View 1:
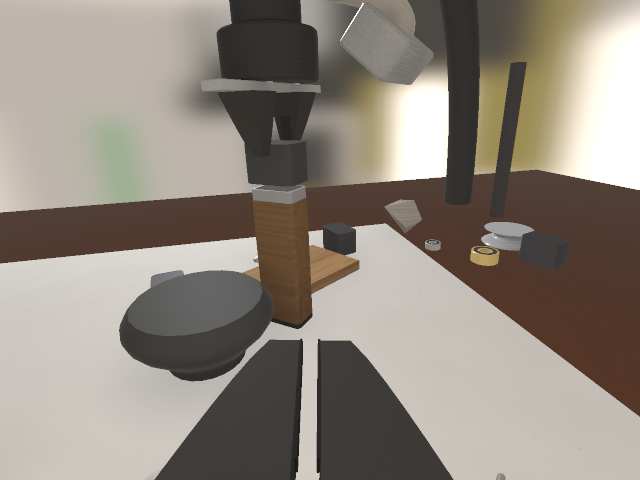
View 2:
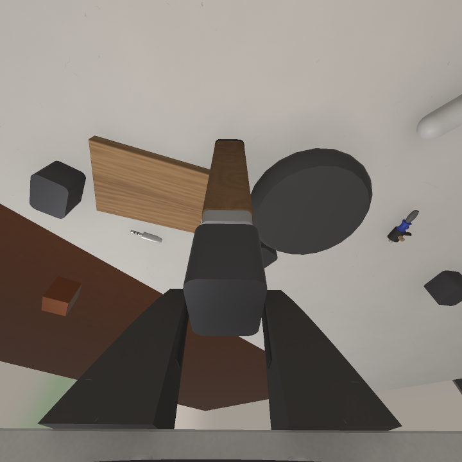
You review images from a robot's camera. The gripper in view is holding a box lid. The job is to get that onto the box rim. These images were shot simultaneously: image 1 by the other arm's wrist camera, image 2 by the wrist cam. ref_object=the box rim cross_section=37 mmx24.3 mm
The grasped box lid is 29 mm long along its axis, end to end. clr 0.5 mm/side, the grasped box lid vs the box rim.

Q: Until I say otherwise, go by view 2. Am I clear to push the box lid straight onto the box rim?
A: Yes. It's lined up and straight, so guide it straight on.
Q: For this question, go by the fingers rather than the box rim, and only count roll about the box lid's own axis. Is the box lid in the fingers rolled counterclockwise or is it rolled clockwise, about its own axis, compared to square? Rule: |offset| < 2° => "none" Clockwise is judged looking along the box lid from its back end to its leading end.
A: none
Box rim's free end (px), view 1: (278,187)
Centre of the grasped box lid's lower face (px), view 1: (278,181)
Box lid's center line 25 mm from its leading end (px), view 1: (275,148)
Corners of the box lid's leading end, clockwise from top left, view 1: (245,183), (267,176), (311,179), (291,187)
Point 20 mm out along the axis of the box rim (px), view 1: (276,161)
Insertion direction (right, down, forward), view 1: [0.03, 0.94, 0.35]
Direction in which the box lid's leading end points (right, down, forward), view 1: [0.03, 0.94, 0.35]
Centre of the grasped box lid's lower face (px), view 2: (226,256)
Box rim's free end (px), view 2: (227,249)
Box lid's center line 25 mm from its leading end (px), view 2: (225,301)
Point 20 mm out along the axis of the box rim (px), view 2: (226,282)
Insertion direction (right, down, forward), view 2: [0.00, -0.64, 0.77]
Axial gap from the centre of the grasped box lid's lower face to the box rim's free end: 4.7 mm
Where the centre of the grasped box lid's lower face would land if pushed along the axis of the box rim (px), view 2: (227,249)
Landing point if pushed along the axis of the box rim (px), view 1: (278,187)
